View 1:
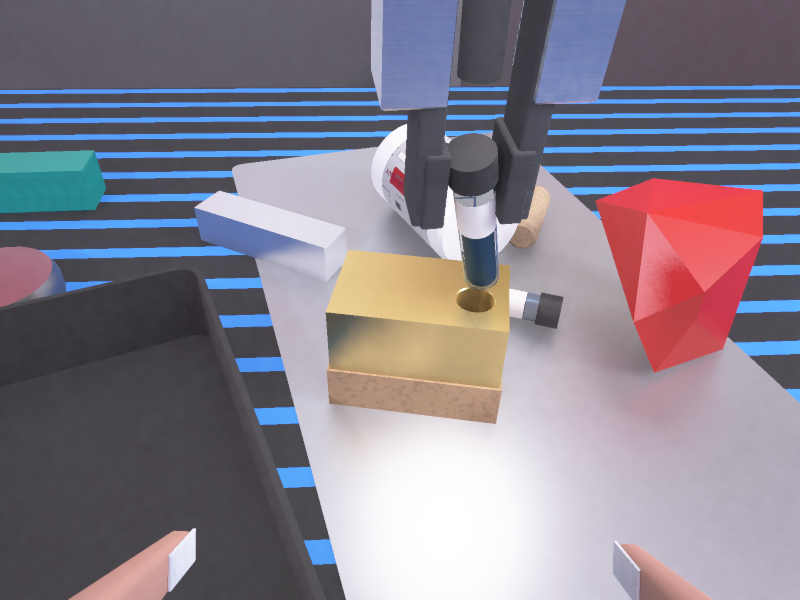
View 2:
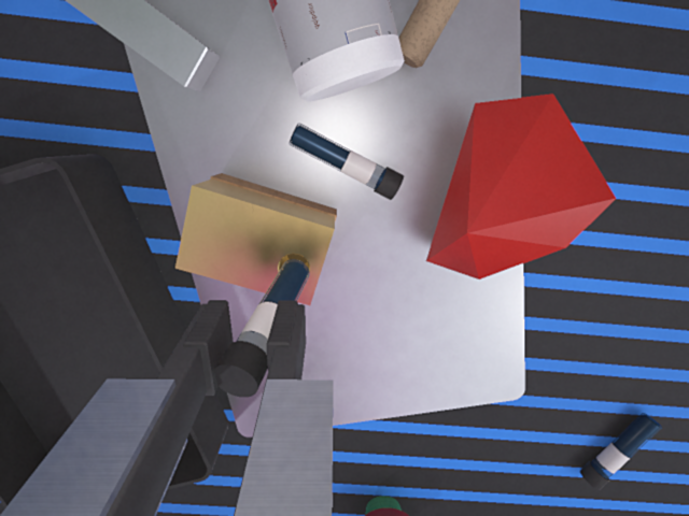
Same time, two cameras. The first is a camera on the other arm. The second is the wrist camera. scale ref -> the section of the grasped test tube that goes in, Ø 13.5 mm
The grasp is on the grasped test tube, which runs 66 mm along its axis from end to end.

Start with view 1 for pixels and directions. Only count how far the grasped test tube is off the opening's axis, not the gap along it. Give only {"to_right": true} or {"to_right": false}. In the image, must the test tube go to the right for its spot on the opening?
{"to_right": false}
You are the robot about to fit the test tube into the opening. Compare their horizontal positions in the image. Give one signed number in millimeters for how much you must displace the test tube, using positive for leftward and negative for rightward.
+1 mm
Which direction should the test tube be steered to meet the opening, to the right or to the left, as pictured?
It should be steered to the left.
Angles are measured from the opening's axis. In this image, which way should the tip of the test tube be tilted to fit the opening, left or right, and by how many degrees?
Left, 7 degrees
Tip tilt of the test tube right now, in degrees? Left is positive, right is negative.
-7°
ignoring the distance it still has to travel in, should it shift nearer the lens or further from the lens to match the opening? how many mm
nearer the lens, 3 mm
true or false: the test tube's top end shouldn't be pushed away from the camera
false
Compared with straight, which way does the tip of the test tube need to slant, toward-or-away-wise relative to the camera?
Toward the camera
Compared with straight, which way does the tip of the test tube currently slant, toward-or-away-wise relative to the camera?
Away from the camera
